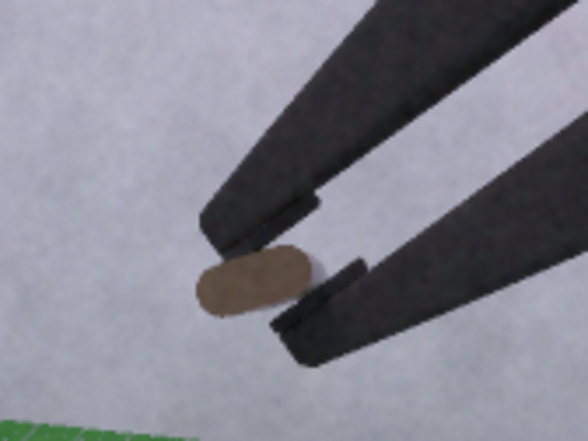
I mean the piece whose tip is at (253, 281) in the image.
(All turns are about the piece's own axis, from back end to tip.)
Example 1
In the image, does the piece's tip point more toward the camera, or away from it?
Toward
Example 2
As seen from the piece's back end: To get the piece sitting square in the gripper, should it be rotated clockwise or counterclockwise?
Clockwise
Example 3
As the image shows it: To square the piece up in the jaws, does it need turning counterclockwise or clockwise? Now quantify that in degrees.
19° counterclockwise
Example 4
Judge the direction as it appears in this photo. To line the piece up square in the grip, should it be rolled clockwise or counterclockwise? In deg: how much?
19° counterclockwise
